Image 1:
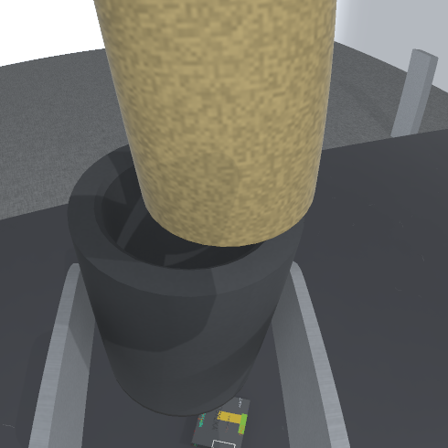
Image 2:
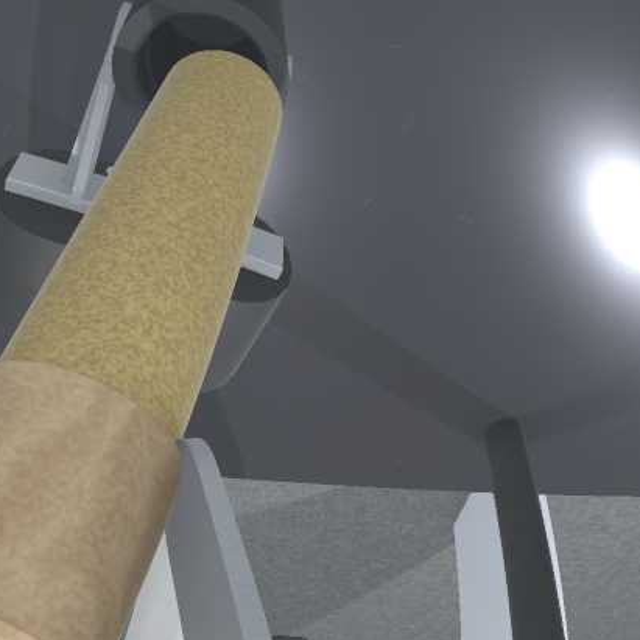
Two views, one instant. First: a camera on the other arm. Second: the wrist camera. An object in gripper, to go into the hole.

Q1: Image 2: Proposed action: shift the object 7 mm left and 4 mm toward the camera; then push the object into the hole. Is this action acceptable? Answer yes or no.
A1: No. Swing the object's tail end 8 deg right and 2 deg toward the camera, pivoting on its tip. Then make that move, and guide it straight in.
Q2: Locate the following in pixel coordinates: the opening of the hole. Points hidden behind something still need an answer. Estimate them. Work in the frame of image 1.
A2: (186, 197)
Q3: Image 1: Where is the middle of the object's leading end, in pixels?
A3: (228, 177)
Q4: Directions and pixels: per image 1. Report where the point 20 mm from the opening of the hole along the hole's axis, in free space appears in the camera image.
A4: (188, 107)
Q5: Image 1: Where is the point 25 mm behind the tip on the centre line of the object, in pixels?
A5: (220, 49)
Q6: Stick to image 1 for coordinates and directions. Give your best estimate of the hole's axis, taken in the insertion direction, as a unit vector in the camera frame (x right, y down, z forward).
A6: [0.01, 0.71, 0.70]
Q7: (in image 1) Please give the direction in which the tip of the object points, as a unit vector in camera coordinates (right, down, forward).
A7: [0.13, 0.66, 0.74]
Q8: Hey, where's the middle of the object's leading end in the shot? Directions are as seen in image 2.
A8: (221, 105)
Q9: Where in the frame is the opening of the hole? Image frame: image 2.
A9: (199, 75)
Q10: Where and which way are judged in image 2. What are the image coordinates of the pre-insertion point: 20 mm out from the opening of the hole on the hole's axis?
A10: (193, 110)
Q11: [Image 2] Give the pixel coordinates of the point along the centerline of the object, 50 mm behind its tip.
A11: (172, 219)
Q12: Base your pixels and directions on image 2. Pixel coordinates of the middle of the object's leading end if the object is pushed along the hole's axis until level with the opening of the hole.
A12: (223, 93)
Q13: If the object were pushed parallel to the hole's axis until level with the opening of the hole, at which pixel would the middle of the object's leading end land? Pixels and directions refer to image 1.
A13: (224, 207)
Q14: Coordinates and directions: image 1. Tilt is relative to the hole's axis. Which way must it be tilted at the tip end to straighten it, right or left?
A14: left
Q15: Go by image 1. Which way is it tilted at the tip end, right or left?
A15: right
